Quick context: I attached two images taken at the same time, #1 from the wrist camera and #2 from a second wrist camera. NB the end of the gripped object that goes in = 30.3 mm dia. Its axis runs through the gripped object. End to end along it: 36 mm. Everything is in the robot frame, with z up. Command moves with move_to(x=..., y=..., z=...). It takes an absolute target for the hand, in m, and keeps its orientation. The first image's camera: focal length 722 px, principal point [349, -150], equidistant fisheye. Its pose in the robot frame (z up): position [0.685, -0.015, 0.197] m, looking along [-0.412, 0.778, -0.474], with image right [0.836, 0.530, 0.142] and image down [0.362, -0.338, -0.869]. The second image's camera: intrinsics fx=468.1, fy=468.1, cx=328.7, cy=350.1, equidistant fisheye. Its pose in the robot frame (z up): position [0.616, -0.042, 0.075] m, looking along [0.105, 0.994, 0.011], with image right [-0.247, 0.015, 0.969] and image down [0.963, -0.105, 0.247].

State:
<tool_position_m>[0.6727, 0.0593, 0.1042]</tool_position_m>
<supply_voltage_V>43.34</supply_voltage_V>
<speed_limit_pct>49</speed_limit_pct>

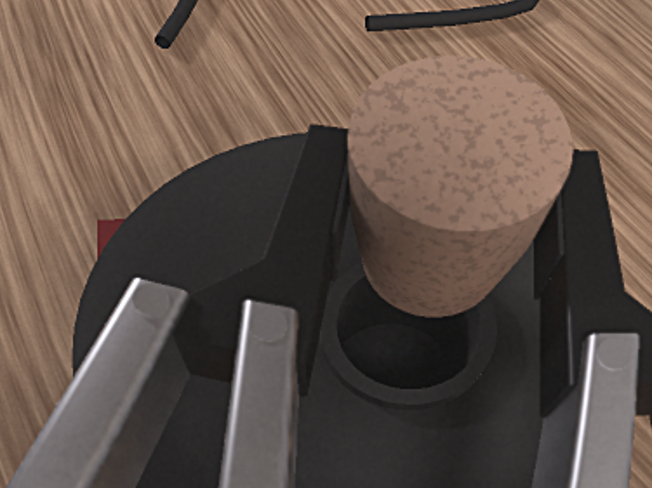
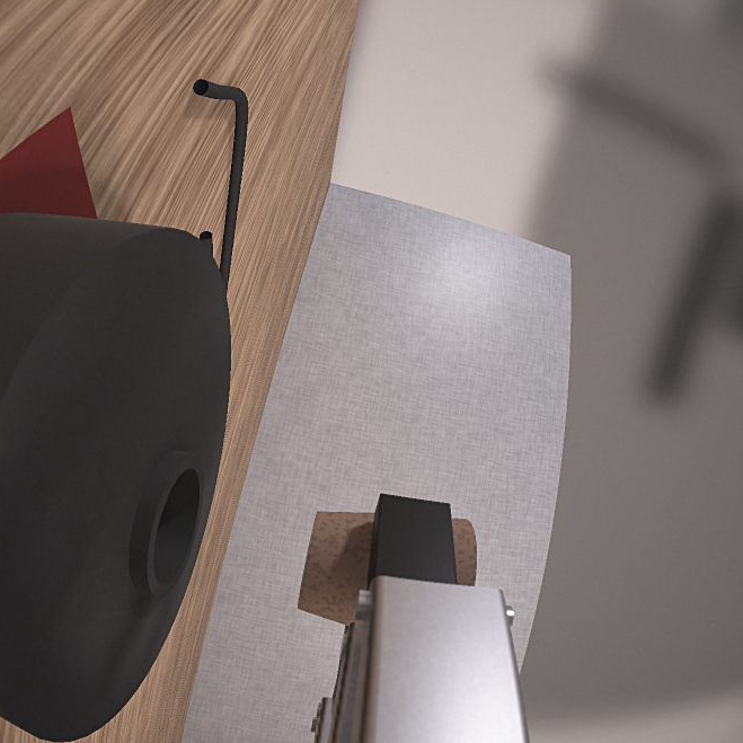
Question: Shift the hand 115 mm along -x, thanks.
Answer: move_to(x=0.5577, y=0.0593, z=0.1042)
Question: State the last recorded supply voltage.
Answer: 43.34 V
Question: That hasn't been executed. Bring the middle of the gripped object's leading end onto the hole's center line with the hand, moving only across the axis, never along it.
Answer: move_to(x=0.6726, y=0.0593, z=0.1042)
